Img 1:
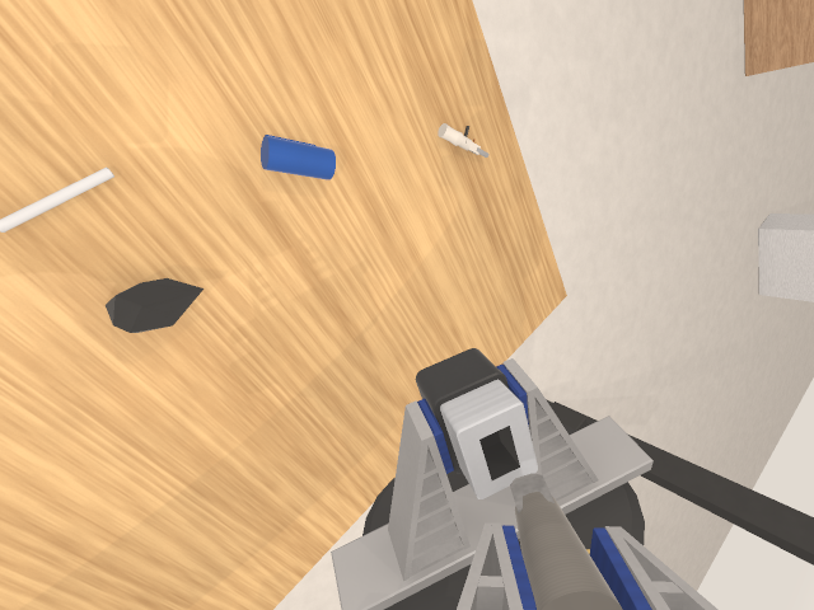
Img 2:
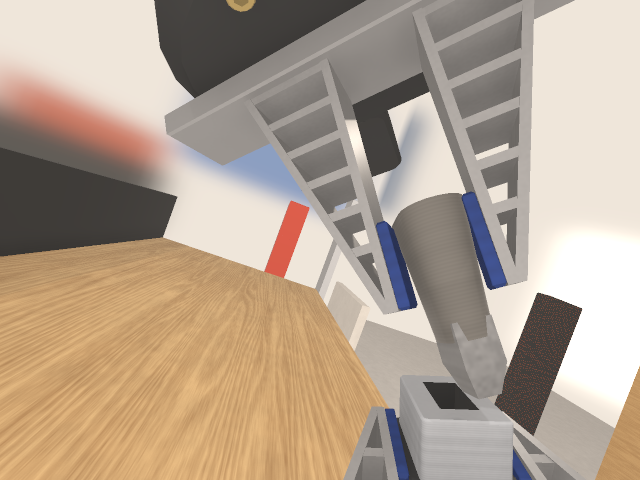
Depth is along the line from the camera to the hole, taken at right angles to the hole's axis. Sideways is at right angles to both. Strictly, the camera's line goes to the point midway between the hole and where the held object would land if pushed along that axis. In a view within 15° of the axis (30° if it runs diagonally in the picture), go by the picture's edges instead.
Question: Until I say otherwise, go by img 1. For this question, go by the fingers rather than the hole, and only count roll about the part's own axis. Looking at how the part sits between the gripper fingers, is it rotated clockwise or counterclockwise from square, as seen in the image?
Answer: Counterclockwise

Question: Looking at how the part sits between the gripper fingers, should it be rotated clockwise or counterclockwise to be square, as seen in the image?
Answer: Clockwise

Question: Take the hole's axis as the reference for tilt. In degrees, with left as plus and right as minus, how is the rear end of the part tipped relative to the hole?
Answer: +11°

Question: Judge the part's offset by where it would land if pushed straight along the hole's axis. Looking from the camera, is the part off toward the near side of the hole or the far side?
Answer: Far side

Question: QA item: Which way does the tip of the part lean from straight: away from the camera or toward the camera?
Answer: The tip leans 16° away from the camera.

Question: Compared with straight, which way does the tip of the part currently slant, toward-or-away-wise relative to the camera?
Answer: Away from the camera
